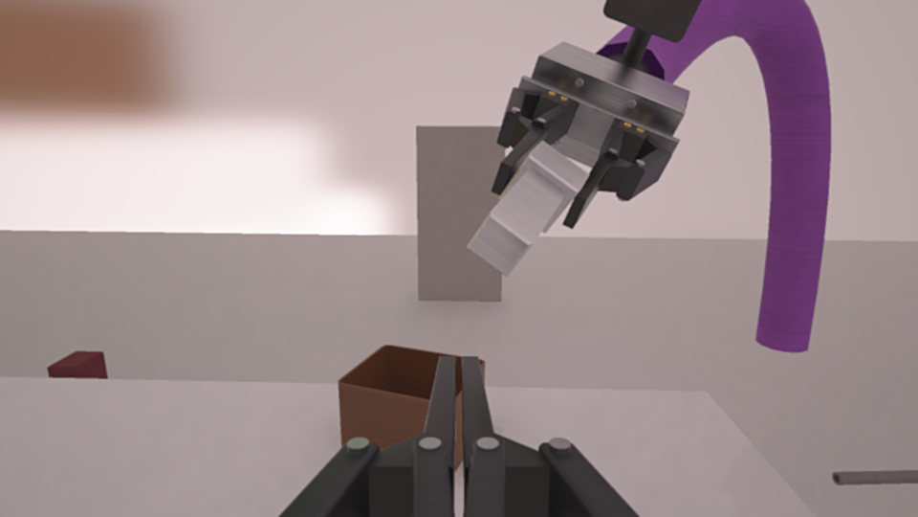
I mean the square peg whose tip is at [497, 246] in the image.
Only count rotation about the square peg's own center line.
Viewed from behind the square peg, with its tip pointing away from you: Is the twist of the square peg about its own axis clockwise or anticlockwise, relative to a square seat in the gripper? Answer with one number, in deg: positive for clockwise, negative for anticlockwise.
-13
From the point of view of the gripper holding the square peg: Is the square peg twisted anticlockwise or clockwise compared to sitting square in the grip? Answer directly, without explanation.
Anticlockwise
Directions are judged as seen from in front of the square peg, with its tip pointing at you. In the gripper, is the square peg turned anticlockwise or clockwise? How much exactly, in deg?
Clockwise, 13 degrees
